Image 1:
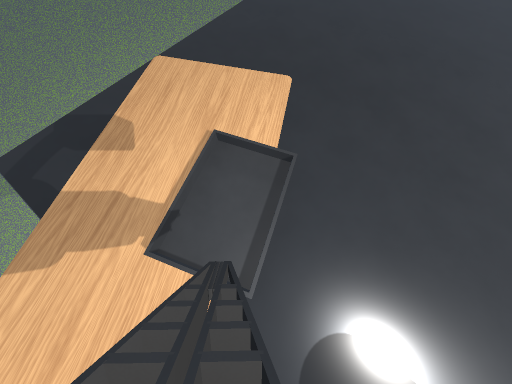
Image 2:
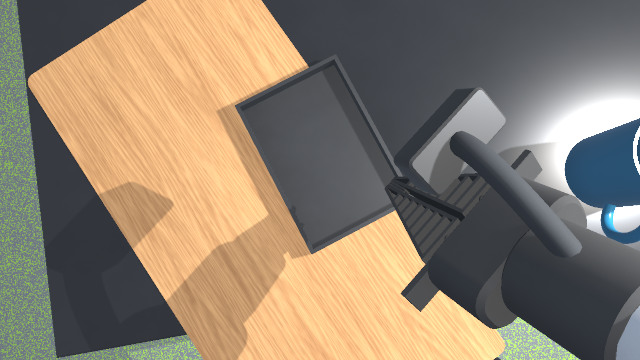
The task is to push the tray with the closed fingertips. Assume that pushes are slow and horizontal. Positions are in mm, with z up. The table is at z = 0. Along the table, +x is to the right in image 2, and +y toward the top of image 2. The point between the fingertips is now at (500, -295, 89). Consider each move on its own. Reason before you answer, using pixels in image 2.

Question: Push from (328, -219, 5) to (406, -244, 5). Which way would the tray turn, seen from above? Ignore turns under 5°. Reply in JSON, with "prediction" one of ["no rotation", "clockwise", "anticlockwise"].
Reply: Center of mass: (323, 154)
Path: (209, 118) to (285, 143)
Looking along the push, its line passes 1 mm right of the center of mass.
The fingertip meets that side 46° from head-on, so it slides along it, and the force ends up left of the center of mass.
That turns it clockwise.
Answer: {"prediction": "clockwise"}

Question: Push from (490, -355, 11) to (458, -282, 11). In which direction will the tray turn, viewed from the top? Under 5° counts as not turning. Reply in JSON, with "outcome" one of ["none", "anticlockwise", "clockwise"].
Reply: Center of mass: (323, 154)
Path: (370, 254) to (337, 180)
Looking along the push, its line passes 1 mm right of the center of mass.
That leaves almost no lever to turn it.
Answer: {"outcome": "none"}

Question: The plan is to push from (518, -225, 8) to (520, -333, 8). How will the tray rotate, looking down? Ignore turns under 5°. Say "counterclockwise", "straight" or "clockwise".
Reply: Center of mass: (323, 154)
Path: (396, 123) to (400, 231)
Looking along the push, its line passes 73 mm left of the center of mass.
Pushing on the left turns it clockwise.
Answer: clockwise

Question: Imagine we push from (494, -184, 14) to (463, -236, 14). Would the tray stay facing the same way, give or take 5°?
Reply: Center of mass: (323, 154)
Path: (372, 82) to (341, 133)
Looking along the push, its line passes 5 mm left of the center of mass.
The fingertip meets that side 31° from head-on, so it slides along it, and the force ends up near the center of mass.
Answer: Yes

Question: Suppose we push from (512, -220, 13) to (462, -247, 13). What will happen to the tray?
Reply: Center of mass: (323, 154)
Path: (391, 118) to (340, 144)
The line of the push goes through the center of mass.
That leaves almost no lever to turn it.
Answer: It slides along with almost no turn.
